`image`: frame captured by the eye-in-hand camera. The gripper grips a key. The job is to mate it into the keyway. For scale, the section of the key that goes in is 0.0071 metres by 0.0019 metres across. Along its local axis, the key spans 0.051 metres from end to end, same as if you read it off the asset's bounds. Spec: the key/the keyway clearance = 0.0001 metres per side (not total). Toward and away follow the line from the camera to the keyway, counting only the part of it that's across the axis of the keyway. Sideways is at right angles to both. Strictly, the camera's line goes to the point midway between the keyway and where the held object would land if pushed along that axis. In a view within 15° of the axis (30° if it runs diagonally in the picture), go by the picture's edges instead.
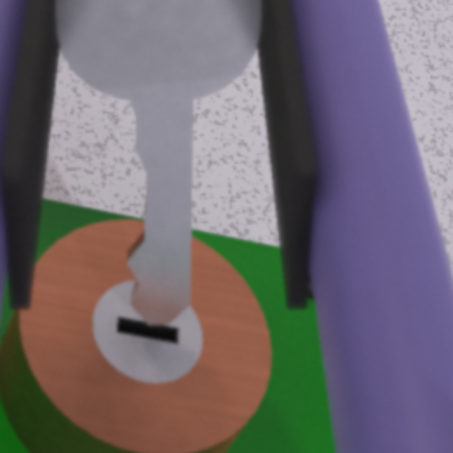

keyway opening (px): [147, 330]
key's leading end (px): [158, 319]
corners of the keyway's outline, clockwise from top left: [117, 316], [178, 328], [178, 344], [116, 332]
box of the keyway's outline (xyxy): [116, 316, 178, 344]
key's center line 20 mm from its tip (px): [158, 178]
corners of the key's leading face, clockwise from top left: [149, 313], [167, 313], [167, 325], [149, 325]
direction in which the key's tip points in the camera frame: [0.00, 0.87, 0.50]
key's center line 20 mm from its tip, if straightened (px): [214, 221]
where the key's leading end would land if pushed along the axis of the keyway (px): [153, 329]
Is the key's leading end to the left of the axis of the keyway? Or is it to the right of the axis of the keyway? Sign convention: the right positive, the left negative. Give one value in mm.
0
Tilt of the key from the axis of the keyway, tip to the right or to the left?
right
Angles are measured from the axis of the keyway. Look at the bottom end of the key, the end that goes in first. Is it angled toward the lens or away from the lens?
toward
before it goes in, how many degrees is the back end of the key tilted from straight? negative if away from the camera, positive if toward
-8°
